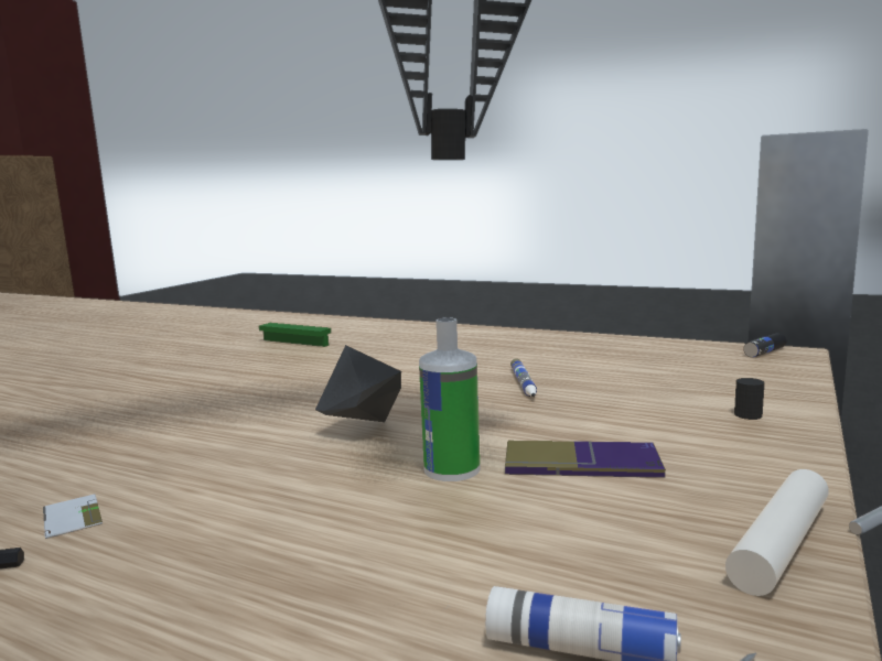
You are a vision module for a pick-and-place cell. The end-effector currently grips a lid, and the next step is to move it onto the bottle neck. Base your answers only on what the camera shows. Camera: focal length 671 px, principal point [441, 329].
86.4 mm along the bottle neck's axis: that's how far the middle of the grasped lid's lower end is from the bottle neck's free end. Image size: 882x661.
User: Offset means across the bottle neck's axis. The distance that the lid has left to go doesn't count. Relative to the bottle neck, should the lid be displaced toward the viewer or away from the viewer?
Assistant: Away from the viewer

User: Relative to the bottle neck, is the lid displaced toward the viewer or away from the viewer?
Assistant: Toward the viewer

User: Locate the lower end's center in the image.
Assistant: [448, 159]

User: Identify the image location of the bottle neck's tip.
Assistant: [446, 319]

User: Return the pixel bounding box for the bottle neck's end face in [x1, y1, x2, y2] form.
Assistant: [436, 317, 456, 321]

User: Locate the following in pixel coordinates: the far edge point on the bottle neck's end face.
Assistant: [446, 317]

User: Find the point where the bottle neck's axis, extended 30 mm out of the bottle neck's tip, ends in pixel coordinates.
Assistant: [444, 266]

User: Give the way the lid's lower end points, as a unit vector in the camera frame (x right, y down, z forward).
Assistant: [0.00, 0.98, 0.21]

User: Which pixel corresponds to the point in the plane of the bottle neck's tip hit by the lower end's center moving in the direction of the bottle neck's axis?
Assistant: [453, 323]
